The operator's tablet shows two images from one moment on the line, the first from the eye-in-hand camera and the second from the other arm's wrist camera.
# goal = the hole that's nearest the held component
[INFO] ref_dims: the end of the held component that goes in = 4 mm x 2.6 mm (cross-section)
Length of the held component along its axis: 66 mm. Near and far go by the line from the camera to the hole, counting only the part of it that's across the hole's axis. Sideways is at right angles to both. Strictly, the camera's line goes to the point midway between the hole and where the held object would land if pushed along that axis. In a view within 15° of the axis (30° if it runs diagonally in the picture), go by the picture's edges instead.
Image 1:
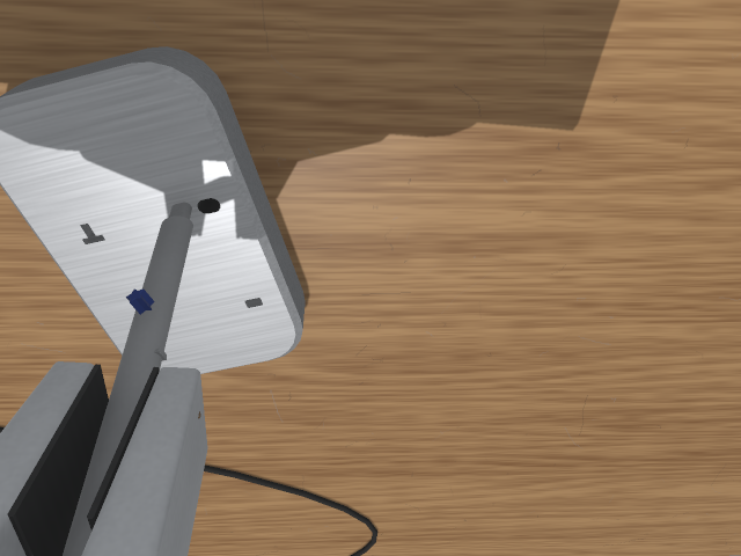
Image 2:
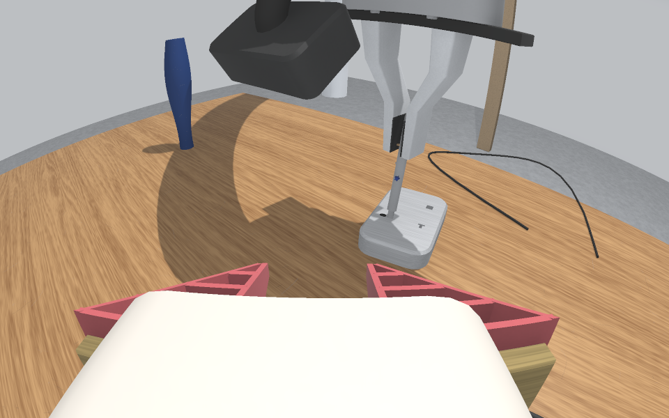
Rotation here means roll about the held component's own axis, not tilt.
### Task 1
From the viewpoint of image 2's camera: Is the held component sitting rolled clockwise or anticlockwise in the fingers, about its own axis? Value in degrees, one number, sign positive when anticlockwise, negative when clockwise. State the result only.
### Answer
19.8

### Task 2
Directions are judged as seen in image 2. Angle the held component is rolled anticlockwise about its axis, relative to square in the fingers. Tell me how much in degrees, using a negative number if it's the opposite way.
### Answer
19.8
